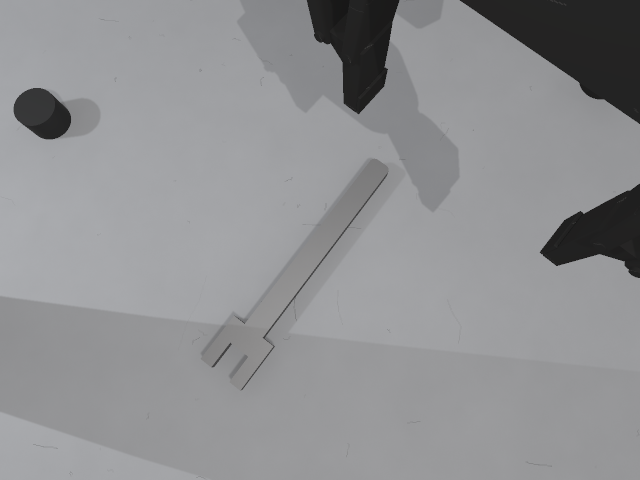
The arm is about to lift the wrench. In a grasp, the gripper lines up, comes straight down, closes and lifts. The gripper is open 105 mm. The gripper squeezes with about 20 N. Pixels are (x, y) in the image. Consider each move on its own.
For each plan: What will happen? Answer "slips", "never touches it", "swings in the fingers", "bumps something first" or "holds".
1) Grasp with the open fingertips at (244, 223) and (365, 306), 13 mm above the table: never touches it
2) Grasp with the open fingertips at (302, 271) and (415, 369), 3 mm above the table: bumps something first
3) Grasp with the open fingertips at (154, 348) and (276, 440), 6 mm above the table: never touches it
